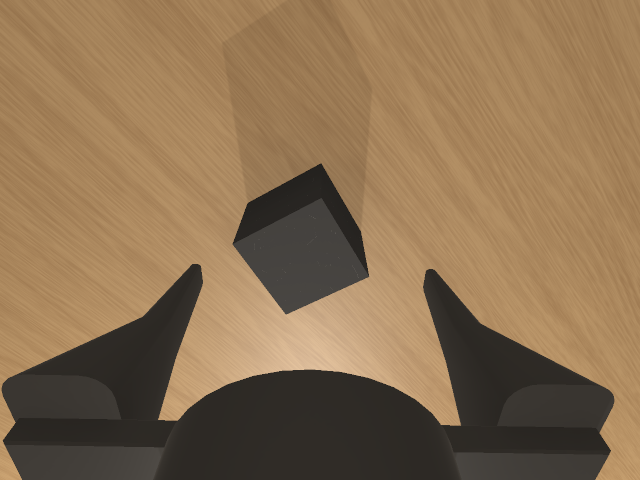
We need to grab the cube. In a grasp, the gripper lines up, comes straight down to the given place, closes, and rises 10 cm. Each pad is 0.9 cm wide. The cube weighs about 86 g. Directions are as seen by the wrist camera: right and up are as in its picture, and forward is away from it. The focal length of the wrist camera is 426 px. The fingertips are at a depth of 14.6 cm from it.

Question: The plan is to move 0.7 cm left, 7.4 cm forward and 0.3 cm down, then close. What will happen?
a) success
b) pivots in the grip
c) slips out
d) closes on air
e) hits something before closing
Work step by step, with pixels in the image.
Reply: Open fingertips: (228, 268) and (375, 271)
Their height above the table: 2.7 cm
Way in: clear.
The fingers overlap it by 1.9 cm from their tips.
They meet a corner or a slope.
That's too steep for friction to hold.
Answer: c

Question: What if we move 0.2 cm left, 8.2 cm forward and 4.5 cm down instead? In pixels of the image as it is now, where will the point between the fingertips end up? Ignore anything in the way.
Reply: (312, 347)

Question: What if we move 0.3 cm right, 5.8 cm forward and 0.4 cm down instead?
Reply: (322, 273)
